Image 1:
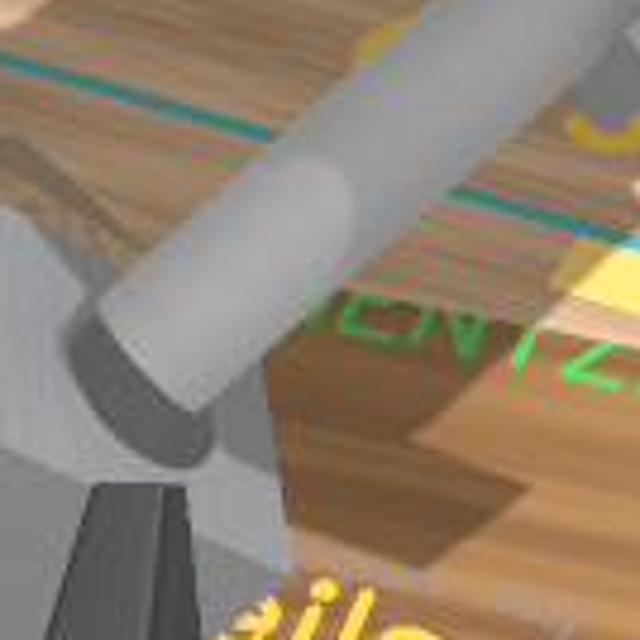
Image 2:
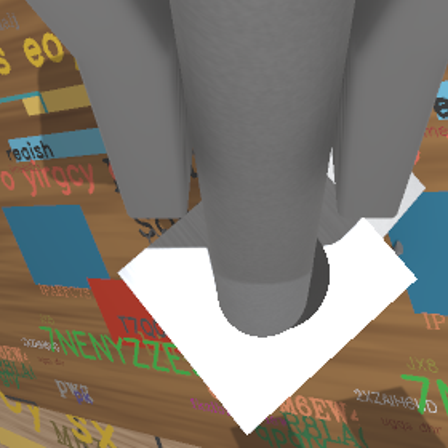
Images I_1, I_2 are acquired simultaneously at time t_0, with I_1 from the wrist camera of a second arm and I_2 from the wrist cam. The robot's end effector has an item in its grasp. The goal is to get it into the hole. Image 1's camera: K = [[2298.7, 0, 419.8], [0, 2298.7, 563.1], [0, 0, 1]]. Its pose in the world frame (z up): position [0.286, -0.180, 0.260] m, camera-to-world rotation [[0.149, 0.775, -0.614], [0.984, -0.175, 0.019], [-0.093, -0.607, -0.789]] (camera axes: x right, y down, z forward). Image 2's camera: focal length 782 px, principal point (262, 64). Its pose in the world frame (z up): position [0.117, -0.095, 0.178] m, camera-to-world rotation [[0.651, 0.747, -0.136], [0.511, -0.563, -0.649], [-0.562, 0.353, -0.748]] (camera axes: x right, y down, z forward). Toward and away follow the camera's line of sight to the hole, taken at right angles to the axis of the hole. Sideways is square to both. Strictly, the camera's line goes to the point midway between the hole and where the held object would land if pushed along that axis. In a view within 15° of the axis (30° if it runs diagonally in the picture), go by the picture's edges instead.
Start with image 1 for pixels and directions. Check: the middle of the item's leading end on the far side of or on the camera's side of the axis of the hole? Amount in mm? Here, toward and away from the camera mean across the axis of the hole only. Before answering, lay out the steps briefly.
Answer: Tip at (147, 356), hole at (144, 393)
Gap along the axis ≈ 4.6 mm
Pushed straight in, it lands at (118, 382)
Its miss has a component of 11.8 px towards the camera
Scale that way ≈ 5.42 px/mm
Offset = 11.8 / 5.42 = 2.2 mm
=> 2.2 mm to the camera's side
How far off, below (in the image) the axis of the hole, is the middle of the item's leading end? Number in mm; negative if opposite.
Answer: -2.5
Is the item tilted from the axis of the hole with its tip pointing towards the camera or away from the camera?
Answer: towards
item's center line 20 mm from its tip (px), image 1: (298, 221)
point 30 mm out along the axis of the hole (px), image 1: (343, 212)
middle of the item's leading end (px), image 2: (262, 290)
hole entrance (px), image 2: (275, 273)
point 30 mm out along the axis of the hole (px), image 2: (283, 289)
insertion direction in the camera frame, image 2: [-0.02, 0.19, 0.98]
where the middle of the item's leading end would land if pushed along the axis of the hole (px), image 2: (261, 288)
